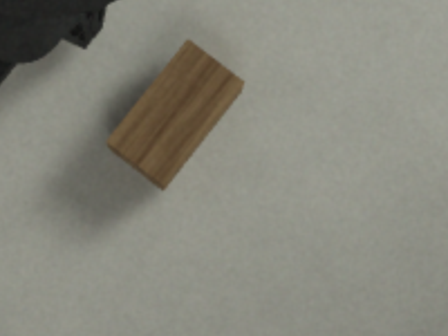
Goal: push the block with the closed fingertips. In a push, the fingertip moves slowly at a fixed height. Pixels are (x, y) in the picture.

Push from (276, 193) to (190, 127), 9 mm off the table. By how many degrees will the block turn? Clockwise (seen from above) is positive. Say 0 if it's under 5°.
0
